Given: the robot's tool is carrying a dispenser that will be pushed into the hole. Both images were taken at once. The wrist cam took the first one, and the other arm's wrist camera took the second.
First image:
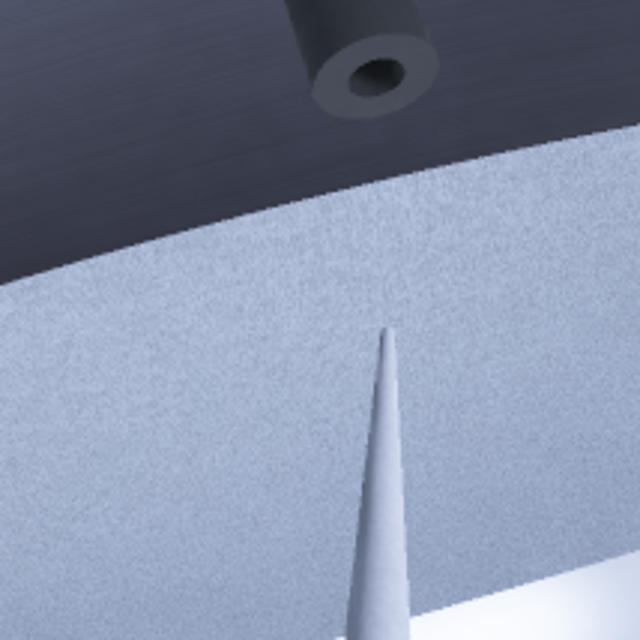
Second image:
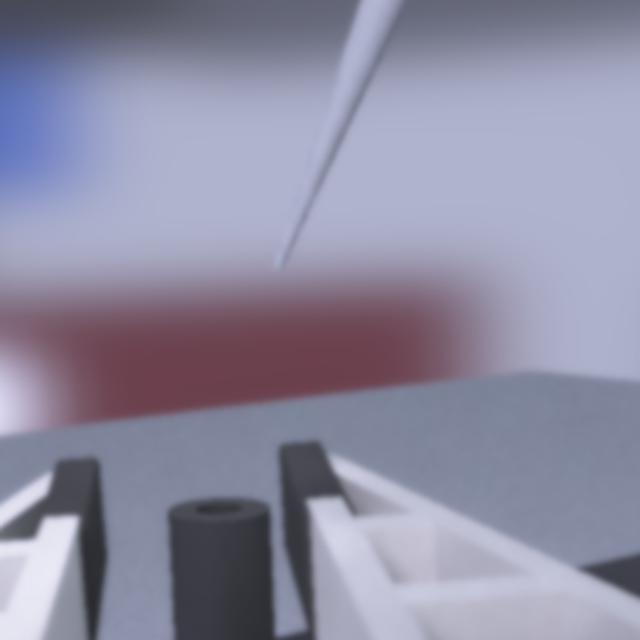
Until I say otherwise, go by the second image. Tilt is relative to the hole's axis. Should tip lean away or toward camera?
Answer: toward
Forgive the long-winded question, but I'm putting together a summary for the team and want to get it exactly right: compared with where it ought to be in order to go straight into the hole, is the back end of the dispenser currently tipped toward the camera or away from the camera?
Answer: Toward
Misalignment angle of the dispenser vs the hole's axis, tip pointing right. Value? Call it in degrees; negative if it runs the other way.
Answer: -23
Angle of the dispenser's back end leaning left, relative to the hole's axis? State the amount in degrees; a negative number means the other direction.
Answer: -23
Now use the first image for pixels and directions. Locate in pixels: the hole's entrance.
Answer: (376, 78)
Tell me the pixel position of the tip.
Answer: (387, 331)
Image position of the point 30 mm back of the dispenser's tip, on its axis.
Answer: (380, 552)
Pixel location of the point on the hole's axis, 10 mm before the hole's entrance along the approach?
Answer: (395, 132)
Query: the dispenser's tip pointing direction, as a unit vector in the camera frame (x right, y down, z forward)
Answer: [0.00, -0.80, 0.59]
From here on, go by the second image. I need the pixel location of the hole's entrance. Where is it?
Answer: (219, 508)
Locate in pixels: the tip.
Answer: (277, 268)
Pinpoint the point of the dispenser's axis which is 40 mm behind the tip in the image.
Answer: (368, 40)
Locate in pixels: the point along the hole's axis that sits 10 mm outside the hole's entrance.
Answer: (216, 452)
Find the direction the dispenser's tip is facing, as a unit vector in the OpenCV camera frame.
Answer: [-0.35, 0.90, 0.25]
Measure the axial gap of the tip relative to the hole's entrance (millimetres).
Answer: 42 mm
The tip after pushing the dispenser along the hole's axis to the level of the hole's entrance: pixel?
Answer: (286, 507)
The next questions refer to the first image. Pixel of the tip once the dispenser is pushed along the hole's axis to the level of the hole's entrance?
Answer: (304, 64)
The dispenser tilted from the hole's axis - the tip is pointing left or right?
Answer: Right
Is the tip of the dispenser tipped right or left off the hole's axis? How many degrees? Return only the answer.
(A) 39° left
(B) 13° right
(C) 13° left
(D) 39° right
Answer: B
